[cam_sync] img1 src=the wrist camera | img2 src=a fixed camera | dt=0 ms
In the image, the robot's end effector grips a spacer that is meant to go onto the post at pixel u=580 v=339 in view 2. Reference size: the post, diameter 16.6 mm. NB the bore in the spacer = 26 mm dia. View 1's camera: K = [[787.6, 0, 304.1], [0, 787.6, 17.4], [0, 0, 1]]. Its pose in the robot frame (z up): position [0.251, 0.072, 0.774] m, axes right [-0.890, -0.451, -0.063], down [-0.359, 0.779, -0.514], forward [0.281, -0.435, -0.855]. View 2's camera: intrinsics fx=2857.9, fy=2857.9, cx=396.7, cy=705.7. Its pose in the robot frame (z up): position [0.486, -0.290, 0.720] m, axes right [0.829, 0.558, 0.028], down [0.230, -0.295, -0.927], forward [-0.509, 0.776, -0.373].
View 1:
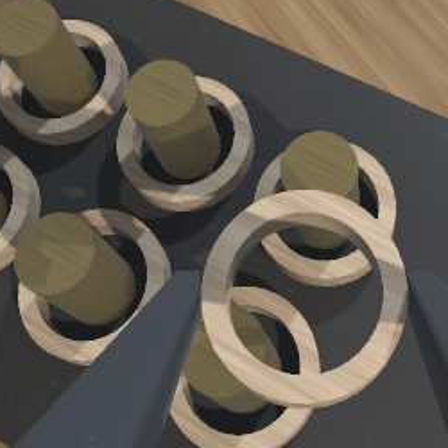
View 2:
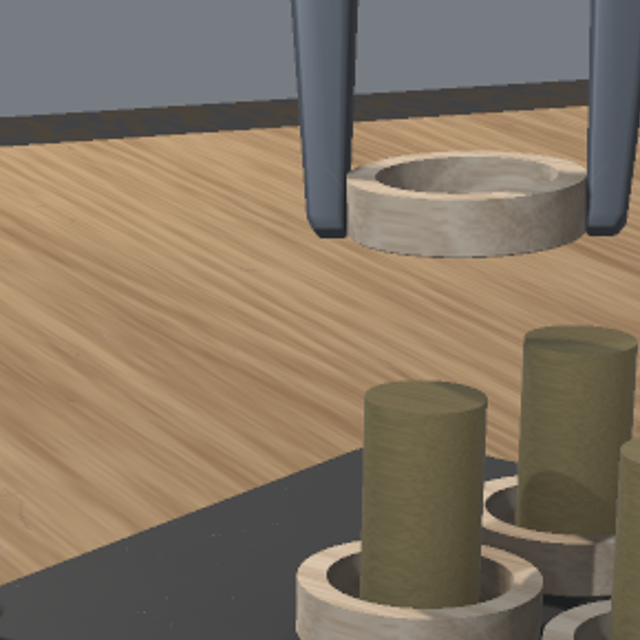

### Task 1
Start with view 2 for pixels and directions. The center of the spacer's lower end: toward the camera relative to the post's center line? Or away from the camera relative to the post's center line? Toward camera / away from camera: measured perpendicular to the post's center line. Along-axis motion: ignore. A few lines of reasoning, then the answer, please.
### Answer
View 2: leading end at [467, 231], post at [580, 339]
View 1: leading end at [304, 299], post at [222, 349]
Let g be the gap along the axis, d the offset away from view 2's camera, and s the offset to the right in view 2
s ≈ -17.0 mm
In view 2 it looks 14.4 mm out along the axis: 0.97 g + 0.25 d + 0.01 s = 14.4
In view 1 it looks -5.1 mm out along the axis: 0.21 g - 0.7 d + 0.68 s = -5.1
Solving: g = 16.2 mm, d = -4.4 mm
So: Toward
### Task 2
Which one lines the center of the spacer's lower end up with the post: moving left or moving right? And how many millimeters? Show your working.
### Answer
Leading end at [467, 231], post at [580, 339]
Gap along the axis ≈ 16.1 mm
Pushed straight on, it lands at [463, 342]
Its miss has a component of 117.4 px left
Scale that way ≈ 6.91 px/mm
Offset = 117.4 / 6.91 = 17.0 mm
So: Right, 17.0 mm
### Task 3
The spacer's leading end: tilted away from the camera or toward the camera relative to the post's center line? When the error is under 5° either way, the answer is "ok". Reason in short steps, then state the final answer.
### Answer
If it were straight, the spacer would be seen about 78° from end-on
It's seen about 77° from end-on
Its tail end leans 78 - 77 = 1° toward the camera, so its leading end points away from the camera
So: ok
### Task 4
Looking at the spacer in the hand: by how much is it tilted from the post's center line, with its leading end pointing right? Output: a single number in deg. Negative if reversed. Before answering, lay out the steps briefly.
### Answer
Leading end at [467, 231]
10 mm back along its center line: [466, 161]
If it were straight, that would be at [470, 161]
The difference has a component of 3.5 px left
At about 7.1 px/mm, that's 3.5 / 7.1 = 0.5 mm
Its tail end leans asin(0.5 / 10) = 3° that way, so its leading end points right
So: 3
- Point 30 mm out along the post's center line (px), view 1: [192, 319]
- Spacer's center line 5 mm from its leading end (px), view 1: [304, 293]
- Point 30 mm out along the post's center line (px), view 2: [591, 132]
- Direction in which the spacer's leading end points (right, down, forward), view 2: [0.02, 0.93, 0.37]
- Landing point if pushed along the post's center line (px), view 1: [310, 317]
